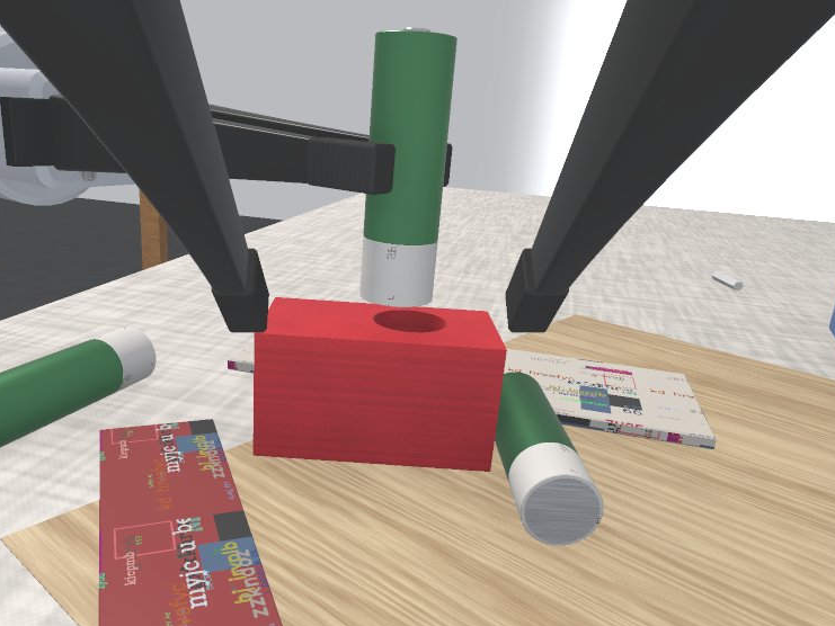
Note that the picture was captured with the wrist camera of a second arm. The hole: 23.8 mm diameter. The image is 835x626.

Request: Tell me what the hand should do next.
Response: Move the held part 4.8 mm right and 19.3 mm to the far side. Then push it straight in.
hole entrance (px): [409, 320]
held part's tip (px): [395, 297]
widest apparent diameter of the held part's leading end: 72 px
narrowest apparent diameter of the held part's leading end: 19 px
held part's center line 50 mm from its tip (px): [410, 116]
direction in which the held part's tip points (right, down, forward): [-0.06, 0.95, 0.32]
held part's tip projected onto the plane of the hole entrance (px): [392, 338]
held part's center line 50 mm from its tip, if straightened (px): [410, 116]
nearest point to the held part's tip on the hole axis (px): [413, 283]
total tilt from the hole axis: 0°
